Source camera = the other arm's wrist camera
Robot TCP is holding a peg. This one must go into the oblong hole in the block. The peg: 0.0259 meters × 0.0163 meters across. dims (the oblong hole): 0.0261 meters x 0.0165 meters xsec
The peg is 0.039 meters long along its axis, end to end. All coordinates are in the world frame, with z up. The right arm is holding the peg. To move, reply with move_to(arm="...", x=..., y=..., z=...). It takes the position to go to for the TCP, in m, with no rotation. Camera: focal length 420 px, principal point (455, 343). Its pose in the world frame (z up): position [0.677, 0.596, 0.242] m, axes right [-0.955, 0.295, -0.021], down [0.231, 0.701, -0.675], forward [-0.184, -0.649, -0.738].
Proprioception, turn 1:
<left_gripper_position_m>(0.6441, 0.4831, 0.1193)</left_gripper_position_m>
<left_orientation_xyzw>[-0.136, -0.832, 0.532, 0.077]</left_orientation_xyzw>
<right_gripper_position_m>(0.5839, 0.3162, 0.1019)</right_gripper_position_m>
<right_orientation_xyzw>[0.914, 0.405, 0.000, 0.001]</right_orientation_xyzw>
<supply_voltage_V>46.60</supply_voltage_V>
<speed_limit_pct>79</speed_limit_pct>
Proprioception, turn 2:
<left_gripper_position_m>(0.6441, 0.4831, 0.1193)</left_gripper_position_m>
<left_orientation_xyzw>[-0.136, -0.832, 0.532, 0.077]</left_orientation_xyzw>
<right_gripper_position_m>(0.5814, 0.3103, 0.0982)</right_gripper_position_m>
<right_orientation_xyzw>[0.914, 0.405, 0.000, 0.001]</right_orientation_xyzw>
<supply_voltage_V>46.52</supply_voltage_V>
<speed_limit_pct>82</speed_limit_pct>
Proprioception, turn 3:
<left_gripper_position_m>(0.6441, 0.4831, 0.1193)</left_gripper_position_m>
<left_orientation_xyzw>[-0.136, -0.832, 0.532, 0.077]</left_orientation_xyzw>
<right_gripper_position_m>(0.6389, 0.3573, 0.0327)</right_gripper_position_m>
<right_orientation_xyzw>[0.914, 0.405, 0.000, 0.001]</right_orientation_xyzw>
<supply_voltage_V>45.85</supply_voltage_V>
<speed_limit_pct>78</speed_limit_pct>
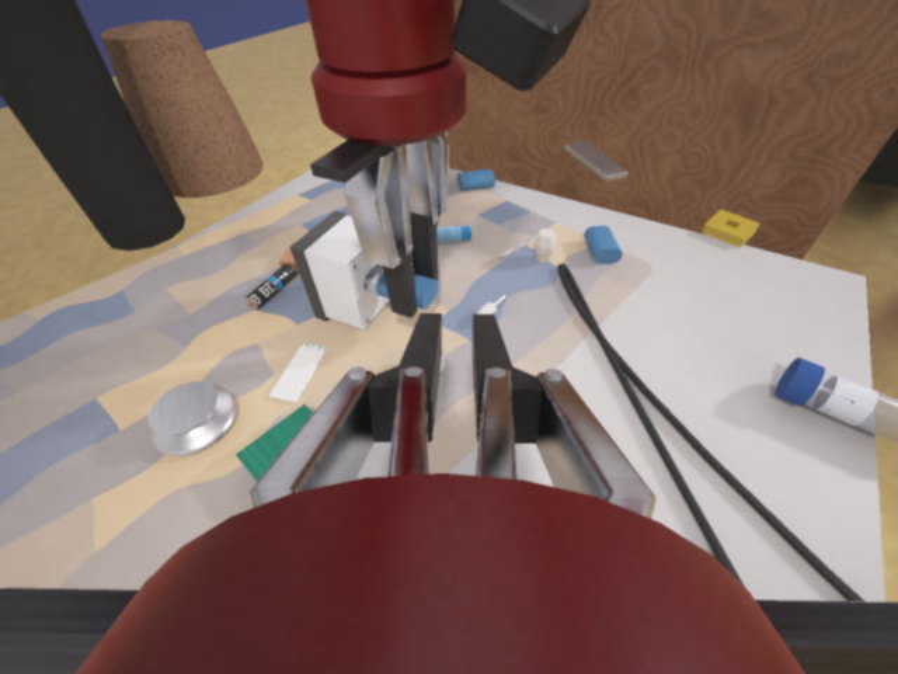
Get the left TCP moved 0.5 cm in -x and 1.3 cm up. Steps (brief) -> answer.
Now at (0.6441, 0.4831, 0.1193)
Move by (-0.0050, 0.0000, 0.0130)
x: 0.6441 - 0.0050 = 0.6391
y: 0.4831 + 0.0000 = 0.4831
z: 0.1193 + 0.0130 = 0.1323
Final answer: move_to(arm="left", x=0.6391, y=0.4831, z=0.1323)
